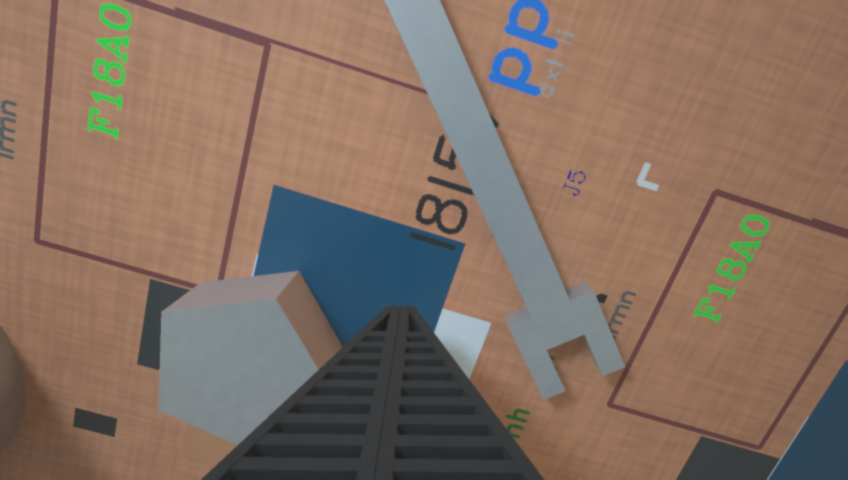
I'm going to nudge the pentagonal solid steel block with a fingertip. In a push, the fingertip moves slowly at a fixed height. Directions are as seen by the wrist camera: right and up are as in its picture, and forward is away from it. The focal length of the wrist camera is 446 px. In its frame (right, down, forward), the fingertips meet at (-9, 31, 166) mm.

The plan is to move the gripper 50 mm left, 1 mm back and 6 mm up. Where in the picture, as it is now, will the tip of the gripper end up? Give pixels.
(265, 308)

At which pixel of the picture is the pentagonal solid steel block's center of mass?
(252, 355)

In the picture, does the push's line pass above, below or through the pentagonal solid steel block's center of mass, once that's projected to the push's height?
Above it

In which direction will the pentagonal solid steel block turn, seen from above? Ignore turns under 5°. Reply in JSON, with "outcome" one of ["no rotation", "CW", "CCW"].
{"outcome": "CCW"}

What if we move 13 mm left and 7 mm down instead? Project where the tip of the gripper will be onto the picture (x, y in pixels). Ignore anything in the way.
(364, 341)
